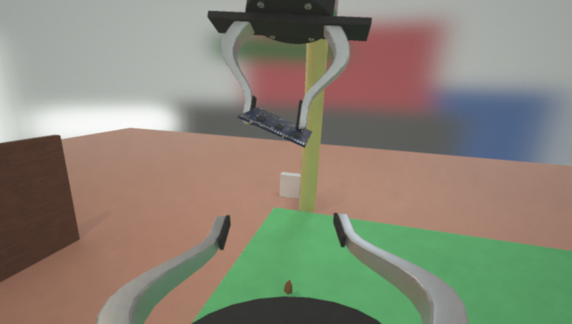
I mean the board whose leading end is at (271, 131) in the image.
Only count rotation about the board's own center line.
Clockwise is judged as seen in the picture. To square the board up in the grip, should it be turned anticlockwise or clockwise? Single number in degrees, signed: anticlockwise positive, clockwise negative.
18
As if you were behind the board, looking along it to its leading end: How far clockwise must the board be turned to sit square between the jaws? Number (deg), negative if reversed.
18
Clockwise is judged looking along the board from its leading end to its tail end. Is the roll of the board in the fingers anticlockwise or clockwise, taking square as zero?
clockwise
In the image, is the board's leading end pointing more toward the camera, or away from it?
toward
